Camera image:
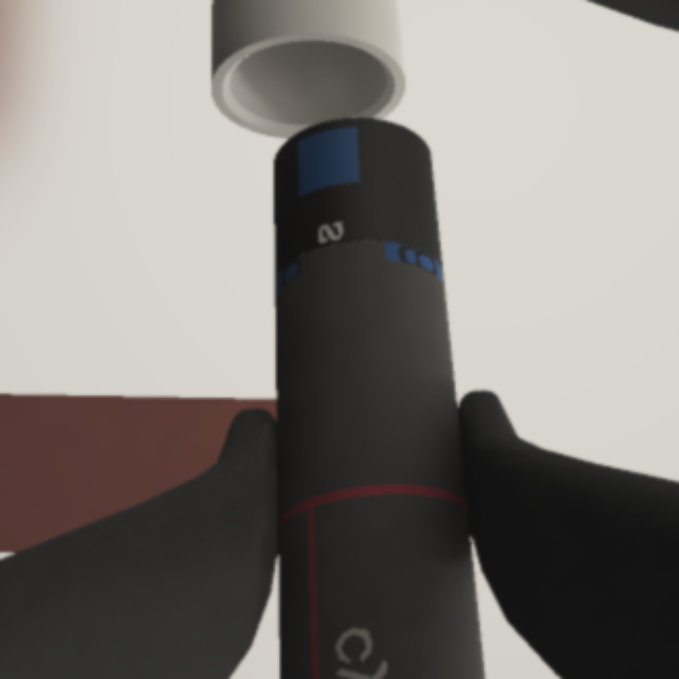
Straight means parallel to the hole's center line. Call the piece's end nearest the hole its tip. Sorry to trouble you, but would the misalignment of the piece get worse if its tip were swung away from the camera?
Yes
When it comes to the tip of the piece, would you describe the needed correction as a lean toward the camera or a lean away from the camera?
Toward
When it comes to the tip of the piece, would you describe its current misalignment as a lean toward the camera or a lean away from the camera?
Away
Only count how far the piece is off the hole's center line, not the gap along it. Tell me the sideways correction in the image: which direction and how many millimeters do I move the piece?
Left, 5 mm
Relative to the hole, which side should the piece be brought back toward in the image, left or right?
Left
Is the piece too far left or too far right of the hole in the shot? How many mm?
Right, 5 mm
